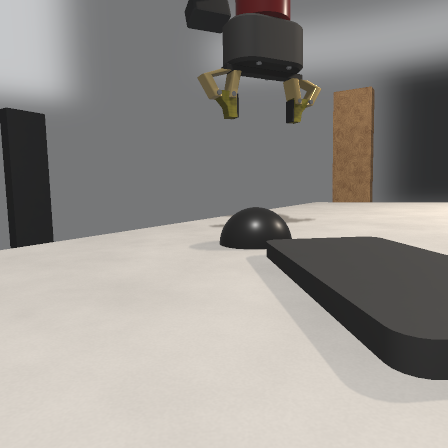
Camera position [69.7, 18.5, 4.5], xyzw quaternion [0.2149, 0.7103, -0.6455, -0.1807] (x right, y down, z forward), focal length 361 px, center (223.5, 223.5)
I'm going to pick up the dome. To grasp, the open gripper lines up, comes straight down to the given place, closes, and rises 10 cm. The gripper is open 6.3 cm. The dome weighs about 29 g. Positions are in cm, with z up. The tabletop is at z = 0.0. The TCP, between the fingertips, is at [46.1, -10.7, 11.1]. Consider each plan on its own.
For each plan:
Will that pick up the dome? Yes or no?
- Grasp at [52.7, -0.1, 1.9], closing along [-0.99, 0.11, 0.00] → No
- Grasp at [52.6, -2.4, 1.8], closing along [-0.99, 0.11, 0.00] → No
